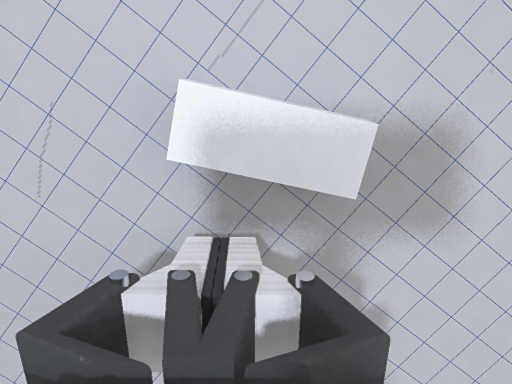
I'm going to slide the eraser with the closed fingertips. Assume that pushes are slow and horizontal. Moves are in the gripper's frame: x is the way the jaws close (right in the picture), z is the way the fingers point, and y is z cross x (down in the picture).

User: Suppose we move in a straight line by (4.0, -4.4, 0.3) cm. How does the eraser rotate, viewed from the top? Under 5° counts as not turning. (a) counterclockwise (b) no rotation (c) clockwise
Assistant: a

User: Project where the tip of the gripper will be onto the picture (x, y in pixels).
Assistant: (358, 133)
